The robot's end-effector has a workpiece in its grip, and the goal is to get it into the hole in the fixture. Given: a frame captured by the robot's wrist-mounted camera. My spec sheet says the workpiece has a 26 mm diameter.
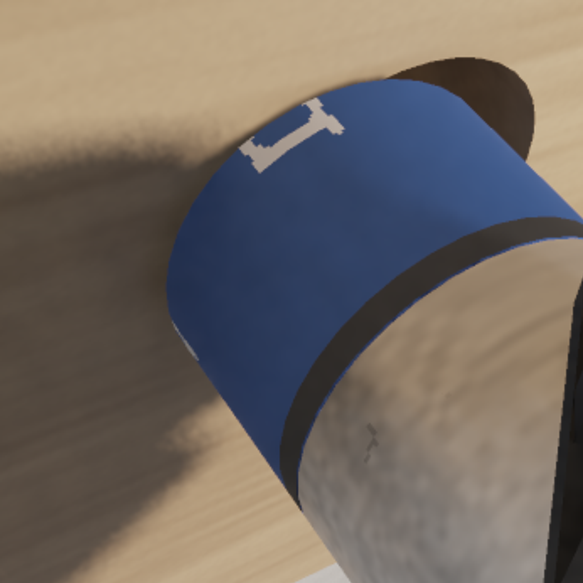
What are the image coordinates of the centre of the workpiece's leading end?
(338, 234)
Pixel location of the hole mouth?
(392, 200)
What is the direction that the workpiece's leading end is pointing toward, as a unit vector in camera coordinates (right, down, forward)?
[-0.60, -0.62, 0.50]
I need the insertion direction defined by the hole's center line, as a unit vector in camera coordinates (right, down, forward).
[-0.61, -0.70, 0.38]
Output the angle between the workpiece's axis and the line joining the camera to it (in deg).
50°
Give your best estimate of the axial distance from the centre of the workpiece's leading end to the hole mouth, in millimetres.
1.8 mm
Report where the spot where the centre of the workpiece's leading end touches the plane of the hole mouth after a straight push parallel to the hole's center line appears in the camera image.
(325, 217)
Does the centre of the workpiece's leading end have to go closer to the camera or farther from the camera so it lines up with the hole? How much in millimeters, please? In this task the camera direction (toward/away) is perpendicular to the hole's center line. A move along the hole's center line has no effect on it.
Farther, 3.8 mm
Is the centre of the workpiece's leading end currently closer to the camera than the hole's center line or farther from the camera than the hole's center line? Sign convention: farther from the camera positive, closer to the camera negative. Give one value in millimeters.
-3.8
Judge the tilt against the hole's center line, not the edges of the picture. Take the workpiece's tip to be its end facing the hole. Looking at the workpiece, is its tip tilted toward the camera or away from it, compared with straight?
away
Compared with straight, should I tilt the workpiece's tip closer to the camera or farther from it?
Closer to the camera.
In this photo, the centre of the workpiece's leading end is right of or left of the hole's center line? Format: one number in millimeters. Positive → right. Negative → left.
-4.5
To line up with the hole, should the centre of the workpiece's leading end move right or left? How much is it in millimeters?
Right, 4.5 mm
